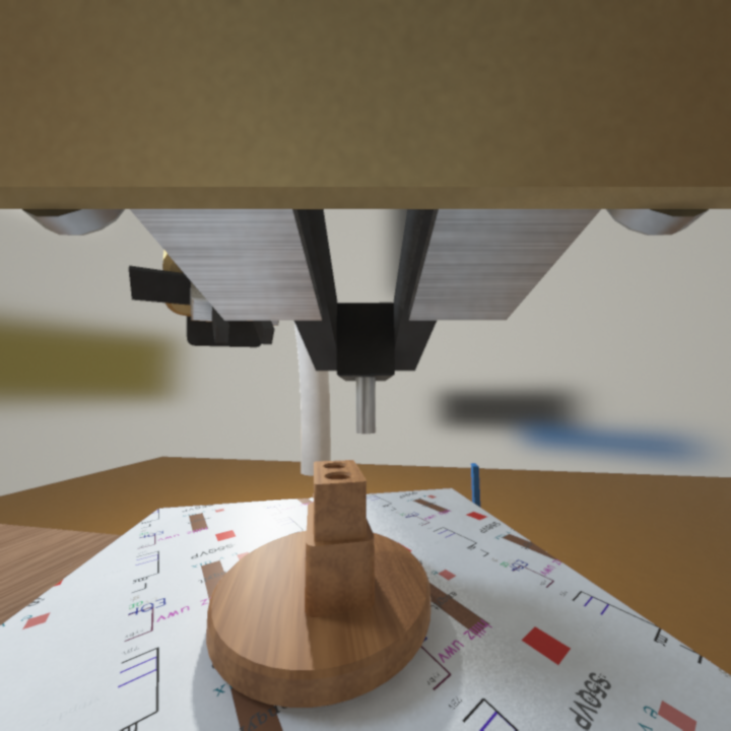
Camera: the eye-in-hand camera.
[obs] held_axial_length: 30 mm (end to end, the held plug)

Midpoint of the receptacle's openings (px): [337, 470]
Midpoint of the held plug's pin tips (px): [365, 429]
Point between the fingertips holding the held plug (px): [365, 354]
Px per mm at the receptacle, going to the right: 3.2
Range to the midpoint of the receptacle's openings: 9.4 cm
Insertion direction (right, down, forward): [0.00, 0.99, -0.10]
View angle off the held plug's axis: 83°

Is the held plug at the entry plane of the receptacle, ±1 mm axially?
No
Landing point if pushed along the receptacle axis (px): [366, 485]
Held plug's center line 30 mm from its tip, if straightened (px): [365, 317]

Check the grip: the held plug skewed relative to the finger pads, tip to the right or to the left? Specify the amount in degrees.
0°

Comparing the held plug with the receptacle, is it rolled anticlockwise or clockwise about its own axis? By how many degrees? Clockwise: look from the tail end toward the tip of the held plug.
Clockwise, 10°

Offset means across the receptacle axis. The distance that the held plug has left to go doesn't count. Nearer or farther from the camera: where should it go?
farther
